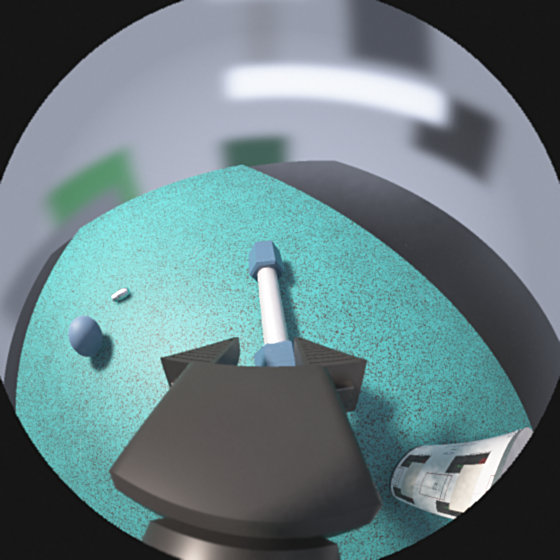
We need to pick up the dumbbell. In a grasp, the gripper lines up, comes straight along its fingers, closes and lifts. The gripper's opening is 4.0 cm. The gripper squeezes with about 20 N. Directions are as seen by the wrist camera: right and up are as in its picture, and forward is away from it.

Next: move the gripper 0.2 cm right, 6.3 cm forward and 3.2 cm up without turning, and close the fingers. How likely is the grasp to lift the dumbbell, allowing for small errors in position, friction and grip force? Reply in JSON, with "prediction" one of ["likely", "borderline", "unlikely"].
{"prediction": "unlikely"}

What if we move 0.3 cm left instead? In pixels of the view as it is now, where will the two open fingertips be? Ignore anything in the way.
[236, 345] and [290, 345]

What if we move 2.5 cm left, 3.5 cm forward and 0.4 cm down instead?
[221, 335] and [263, 336]

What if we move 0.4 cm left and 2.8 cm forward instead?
[242, 334] and [287, 334]

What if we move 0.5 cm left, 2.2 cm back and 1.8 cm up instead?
[223, 329] and [288, 329]

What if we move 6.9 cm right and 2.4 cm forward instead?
[324, 335] and [365, 331]

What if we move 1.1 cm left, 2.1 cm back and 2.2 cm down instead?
[220, 383] and [278, 385]

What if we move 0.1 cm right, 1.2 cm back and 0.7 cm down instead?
[238, 359] and [296, 360]
